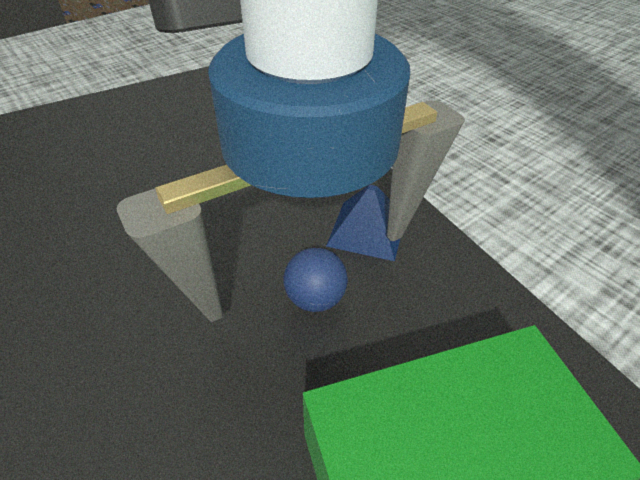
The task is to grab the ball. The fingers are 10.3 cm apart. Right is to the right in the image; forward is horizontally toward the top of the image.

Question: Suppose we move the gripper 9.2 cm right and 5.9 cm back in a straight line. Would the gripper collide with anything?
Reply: Yes.
